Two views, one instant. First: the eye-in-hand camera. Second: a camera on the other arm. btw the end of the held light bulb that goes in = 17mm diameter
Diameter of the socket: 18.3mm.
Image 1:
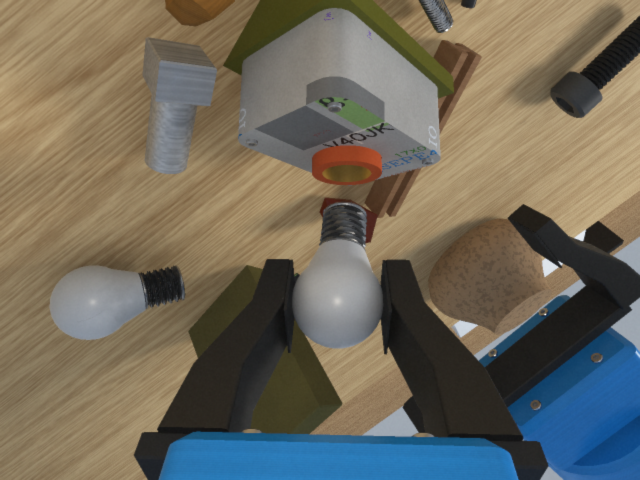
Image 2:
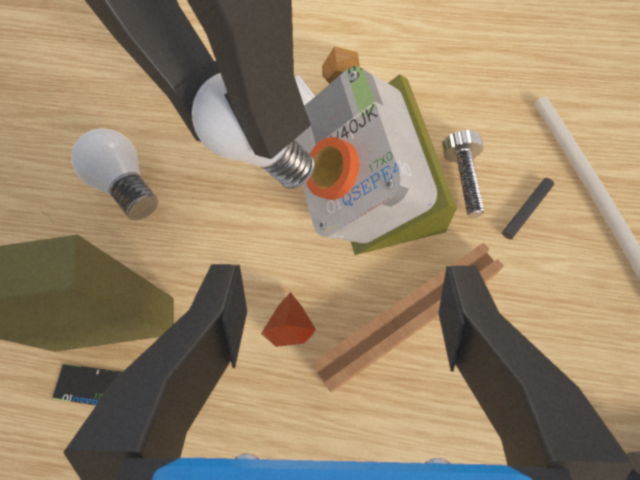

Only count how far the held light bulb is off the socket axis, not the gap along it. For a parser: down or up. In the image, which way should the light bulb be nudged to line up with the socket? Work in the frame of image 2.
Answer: up
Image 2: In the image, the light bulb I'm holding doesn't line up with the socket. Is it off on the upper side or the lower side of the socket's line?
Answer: lower
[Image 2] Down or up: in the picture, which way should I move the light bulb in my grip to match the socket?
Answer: up
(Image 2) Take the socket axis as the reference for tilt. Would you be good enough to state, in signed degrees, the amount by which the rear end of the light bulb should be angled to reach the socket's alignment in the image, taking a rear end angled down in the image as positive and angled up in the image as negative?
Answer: +21°
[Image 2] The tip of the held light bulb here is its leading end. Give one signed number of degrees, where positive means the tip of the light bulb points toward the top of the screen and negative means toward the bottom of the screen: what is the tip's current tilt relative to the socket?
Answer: -21
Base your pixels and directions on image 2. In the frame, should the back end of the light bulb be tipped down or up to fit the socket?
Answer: down
